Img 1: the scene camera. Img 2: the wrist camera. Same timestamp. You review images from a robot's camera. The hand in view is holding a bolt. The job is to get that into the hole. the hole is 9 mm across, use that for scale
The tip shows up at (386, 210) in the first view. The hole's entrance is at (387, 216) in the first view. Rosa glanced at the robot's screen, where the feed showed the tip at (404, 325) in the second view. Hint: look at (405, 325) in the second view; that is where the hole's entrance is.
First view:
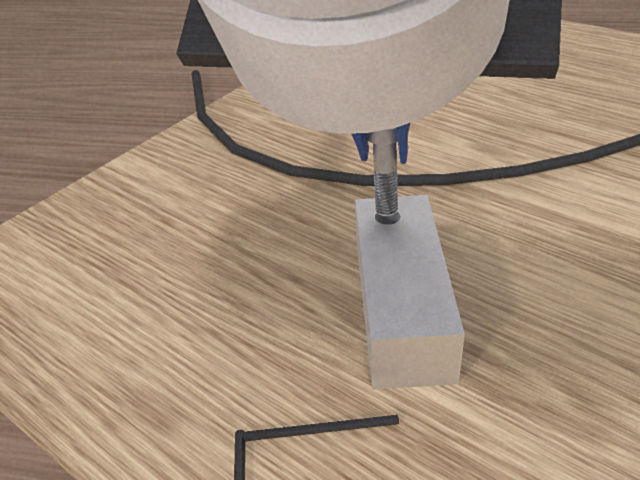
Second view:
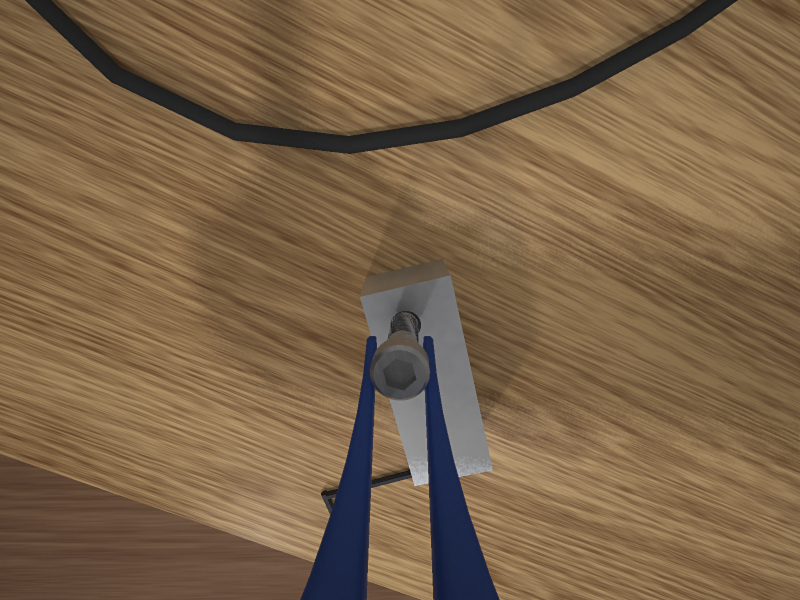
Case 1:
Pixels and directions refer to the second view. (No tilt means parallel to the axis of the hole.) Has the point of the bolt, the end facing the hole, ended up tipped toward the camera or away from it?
Away from it
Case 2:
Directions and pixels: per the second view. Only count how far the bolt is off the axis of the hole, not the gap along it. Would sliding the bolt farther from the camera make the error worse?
No
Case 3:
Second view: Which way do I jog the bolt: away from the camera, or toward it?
away
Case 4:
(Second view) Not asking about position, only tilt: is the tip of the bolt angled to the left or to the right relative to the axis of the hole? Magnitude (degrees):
2° right
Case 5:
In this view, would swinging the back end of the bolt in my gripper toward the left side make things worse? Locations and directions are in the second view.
Yes
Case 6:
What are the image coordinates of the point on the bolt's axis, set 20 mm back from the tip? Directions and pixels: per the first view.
(385, 159)
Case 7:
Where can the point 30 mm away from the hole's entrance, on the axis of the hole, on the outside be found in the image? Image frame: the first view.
(387, 142)
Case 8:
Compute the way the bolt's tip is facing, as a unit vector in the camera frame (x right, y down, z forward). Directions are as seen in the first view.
[0.09, 0.81, 0.58]
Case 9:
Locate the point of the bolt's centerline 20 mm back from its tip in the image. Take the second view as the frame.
(402, 349)
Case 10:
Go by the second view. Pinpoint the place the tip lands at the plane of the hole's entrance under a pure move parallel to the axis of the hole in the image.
(404, 322)
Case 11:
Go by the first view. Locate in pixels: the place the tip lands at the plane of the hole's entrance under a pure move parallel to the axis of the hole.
(386, 215)
